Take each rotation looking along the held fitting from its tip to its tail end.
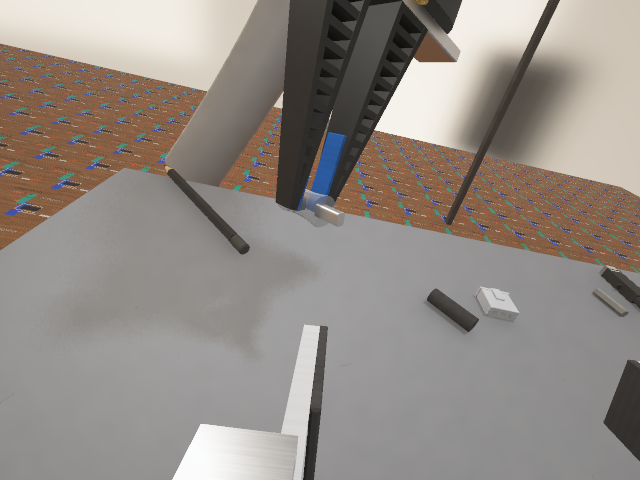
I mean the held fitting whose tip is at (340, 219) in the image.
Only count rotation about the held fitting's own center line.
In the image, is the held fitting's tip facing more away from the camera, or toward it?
toward

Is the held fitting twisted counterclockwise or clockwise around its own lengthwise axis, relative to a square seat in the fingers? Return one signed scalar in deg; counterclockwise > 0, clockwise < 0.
17
